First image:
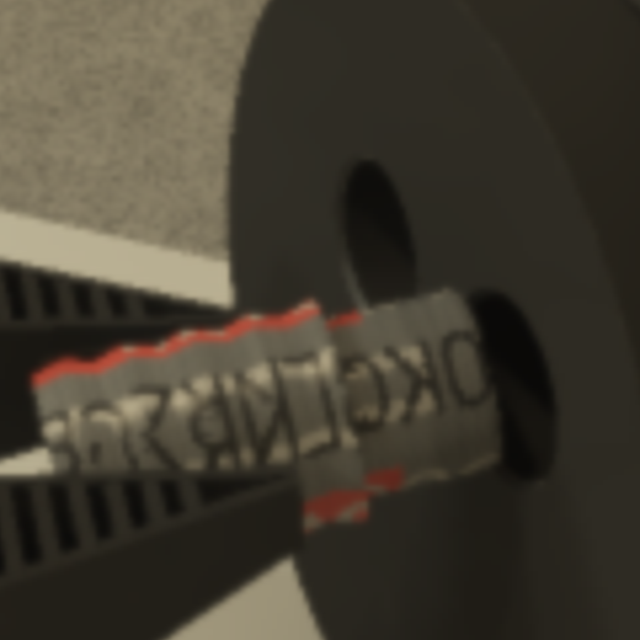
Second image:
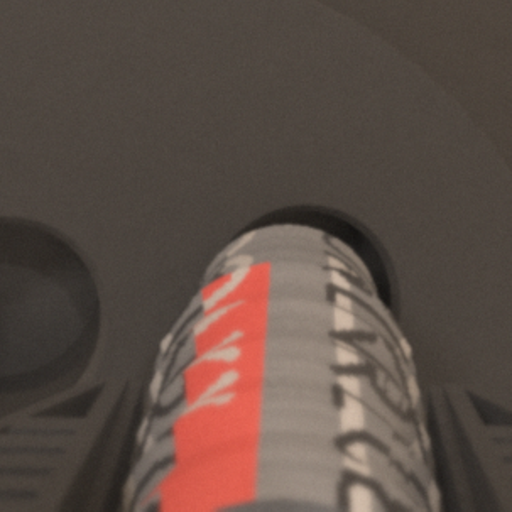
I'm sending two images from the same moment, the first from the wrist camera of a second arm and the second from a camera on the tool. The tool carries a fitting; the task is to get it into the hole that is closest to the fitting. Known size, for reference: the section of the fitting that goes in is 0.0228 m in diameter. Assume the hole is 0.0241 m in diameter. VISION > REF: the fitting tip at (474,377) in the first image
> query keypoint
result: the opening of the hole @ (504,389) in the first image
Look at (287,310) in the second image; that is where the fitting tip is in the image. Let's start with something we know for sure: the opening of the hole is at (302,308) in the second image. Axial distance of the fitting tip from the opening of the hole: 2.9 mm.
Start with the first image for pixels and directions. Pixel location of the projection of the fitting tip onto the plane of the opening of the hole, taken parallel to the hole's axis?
(495,372)
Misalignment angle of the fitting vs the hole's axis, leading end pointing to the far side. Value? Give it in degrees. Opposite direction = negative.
-14.8
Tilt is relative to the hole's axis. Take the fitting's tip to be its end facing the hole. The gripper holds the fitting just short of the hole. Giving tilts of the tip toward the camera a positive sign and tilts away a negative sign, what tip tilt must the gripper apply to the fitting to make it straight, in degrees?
-14.8°
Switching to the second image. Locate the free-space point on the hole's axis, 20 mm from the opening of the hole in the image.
(340,367)
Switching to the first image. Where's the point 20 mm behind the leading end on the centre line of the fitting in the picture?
(318,414)
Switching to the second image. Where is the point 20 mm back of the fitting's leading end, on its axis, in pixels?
(284,402)
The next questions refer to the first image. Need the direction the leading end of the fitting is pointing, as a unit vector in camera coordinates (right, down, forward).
[0.97, -0.23, -0.04]
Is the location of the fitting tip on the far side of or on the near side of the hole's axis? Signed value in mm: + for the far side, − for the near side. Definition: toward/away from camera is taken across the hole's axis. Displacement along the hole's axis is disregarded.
1.5
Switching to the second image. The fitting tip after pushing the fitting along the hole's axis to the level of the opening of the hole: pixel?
(283,302)
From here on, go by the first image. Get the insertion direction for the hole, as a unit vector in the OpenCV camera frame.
[0.95, -0.22, 0.22]
